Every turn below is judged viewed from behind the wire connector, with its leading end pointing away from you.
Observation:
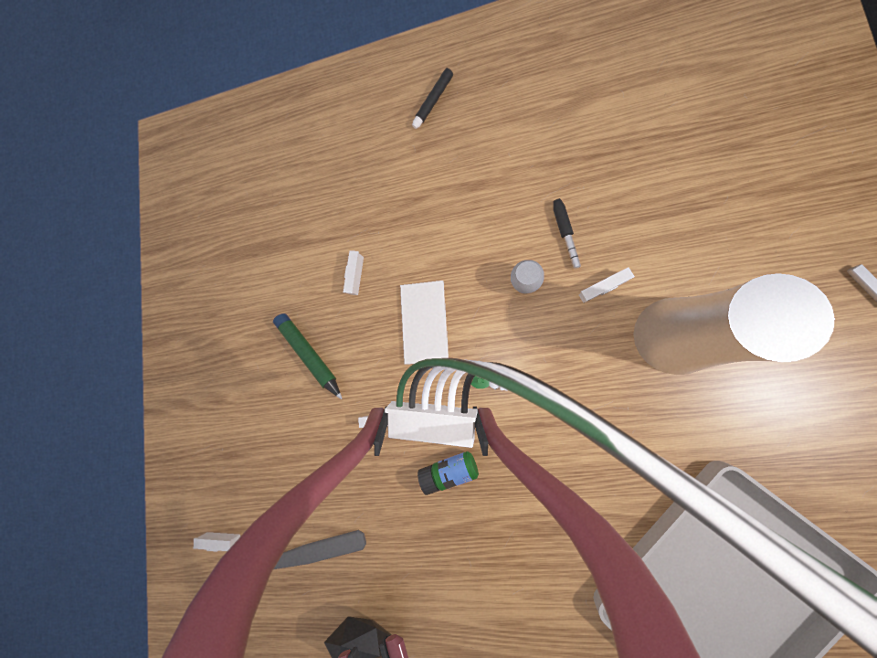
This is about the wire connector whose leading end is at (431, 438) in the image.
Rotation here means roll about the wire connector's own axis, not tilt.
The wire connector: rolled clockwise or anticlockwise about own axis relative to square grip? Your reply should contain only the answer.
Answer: Clockwise
